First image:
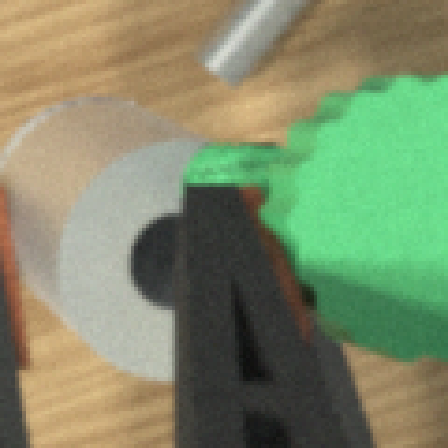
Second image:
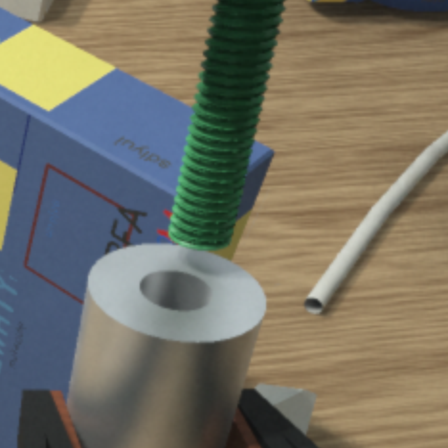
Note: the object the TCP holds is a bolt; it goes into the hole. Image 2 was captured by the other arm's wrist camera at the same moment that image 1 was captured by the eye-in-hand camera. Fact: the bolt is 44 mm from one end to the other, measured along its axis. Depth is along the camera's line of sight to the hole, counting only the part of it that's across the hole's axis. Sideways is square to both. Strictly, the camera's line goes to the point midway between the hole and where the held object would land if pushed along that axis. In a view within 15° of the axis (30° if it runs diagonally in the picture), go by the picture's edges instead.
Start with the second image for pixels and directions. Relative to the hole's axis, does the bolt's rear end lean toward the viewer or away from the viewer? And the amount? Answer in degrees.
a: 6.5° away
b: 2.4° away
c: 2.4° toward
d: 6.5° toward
a

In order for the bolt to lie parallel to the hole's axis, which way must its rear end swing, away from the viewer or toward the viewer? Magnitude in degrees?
6.5° toward

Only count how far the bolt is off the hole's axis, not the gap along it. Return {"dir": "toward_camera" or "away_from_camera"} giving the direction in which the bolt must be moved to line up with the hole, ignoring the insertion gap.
{"dir": "toward_camera"}

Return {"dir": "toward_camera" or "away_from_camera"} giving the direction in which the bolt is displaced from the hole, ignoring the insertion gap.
{"dir": "away_from_camera"}

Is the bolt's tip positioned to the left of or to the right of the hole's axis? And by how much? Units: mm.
1 mm right

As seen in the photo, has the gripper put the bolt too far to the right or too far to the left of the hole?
It has put it too far to the right.
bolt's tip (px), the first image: (224, 187)
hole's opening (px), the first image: (178, 261)
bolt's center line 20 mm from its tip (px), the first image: (304, 200)
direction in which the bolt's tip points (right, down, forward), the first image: [-0.09, -0.03, 1.00]
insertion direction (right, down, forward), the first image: [-0.09, -0.15, 0.99]
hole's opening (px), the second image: (175, 290)
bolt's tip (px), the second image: (199, 238)
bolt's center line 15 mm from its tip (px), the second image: (224, 121)
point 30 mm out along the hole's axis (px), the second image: (230, 54)
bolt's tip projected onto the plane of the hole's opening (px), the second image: (193, 261)
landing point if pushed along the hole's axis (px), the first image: (212, 181)
